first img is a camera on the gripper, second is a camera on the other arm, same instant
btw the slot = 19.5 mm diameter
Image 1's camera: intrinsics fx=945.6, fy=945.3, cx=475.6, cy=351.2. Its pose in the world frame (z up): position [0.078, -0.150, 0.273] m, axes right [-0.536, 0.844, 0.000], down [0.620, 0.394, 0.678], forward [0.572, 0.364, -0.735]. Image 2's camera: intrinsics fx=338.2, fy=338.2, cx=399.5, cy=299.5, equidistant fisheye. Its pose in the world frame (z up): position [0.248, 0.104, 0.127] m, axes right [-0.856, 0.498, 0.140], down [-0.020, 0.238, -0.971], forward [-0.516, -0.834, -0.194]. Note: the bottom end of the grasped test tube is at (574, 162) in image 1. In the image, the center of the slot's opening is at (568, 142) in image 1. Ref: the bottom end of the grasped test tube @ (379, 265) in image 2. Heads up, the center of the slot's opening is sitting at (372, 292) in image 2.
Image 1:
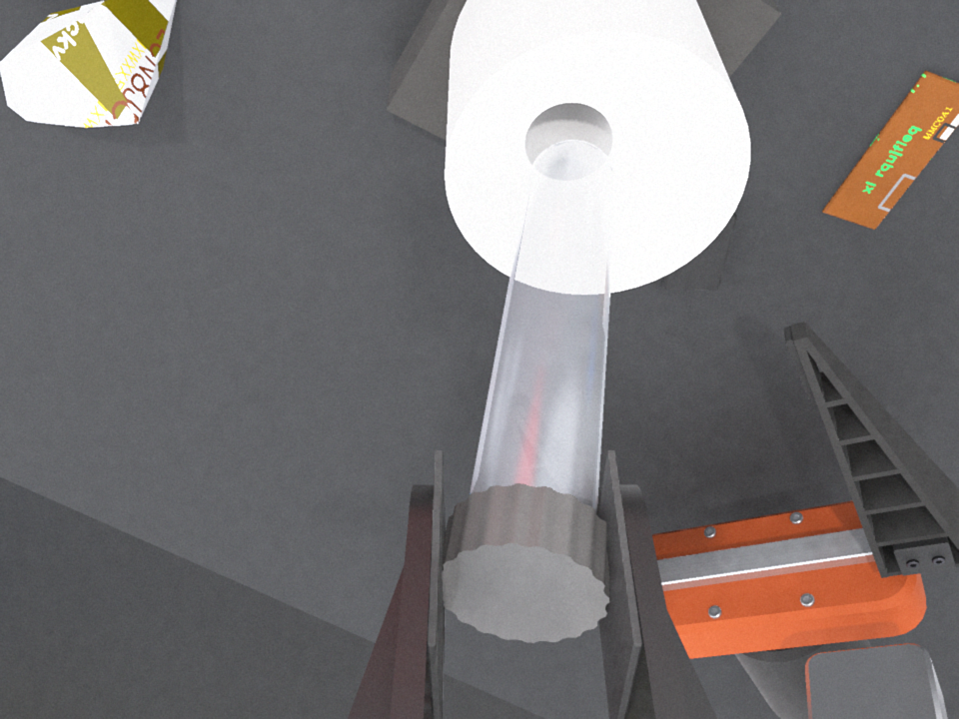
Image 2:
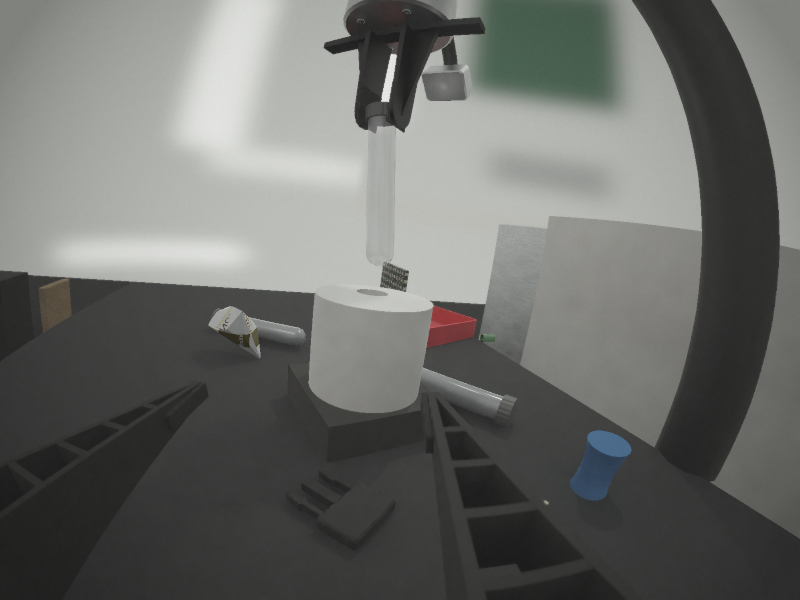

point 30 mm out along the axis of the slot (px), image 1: (579, 221)
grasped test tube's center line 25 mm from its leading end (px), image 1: (566, 234)
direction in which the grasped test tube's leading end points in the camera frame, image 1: [0.14, -0.67, 0.72]
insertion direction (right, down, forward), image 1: [0.00, -0.68, 0.73]
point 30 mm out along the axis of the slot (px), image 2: (379, 243)
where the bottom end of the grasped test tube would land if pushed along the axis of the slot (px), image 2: (376, 291)
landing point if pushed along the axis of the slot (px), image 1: (569, 122)

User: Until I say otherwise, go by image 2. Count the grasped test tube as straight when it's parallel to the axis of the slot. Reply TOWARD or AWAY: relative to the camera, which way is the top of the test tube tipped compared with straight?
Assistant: AWAY

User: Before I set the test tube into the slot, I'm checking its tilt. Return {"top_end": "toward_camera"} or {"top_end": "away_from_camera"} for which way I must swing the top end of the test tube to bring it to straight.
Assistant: {"top_end": "toward_camera"}

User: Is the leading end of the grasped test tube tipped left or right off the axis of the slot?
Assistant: right

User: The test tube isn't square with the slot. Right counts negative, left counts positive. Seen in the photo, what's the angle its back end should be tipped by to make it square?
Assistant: -7.1°

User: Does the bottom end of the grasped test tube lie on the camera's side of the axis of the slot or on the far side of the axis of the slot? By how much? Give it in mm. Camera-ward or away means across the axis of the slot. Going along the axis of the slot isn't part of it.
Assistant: 4.4 mm to the far side

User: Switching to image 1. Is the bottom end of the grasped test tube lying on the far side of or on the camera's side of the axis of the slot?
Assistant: camera's side

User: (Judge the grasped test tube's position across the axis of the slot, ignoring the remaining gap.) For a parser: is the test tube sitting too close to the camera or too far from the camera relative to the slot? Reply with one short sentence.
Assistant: It is too close to the camera.

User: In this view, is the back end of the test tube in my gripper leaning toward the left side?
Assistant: Yes
